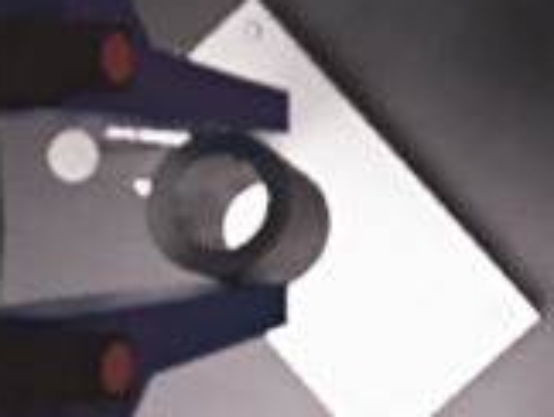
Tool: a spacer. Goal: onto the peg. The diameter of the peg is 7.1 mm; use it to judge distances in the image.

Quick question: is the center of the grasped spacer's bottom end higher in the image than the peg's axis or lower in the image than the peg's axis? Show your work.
Leading end at (268, 226), peg at (73, 155)
Gap along the axis ≈ 2.8 mm
Pushed straight on, it lands at (275, 225)
Its miss has a component of 66.9 px toward the bottom of the picture
Scale that way ≈ 6.95 px/mm
Offset = 66.9 / 6.95 = 9.6 mm
Final answer: Lower
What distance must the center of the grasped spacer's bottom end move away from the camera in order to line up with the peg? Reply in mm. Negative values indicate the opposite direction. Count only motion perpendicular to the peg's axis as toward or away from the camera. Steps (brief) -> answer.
Leading end at (268, 226), peg at (73, 155)
Gap along the axis ≈ 2.8 mm
Pushed straight on, it lands at (275, 225)
Its miss has a component of 202.9 px nearer to the camera
Scale that way ≈ 6.77 px/mm
Offset = 202.9 / 6.77 = 30.0 mm
Final answer: 30.0
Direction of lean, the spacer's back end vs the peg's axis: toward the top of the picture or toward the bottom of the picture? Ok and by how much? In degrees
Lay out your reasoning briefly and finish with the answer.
Leading end at (268, 226)
10 mm back along its center line: (242, 213)
If it were straight, that would be at (242, 228)
The difference has a component of 14.4 px toward the top of the picture
At about 7.58 px/mm, that's 14.4 / 7.58 = 1.9 mm
Its back end leans asin(1.9 / 10) = 11° that way, so its leading end points toward the bottom of the picture
Final answer: 11° up
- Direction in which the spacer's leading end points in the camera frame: [0.07, 0.19, 0.98]
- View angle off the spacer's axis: 22°
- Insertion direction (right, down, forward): [0.07, 0.00, 1.00]
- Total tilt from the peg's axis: 11°
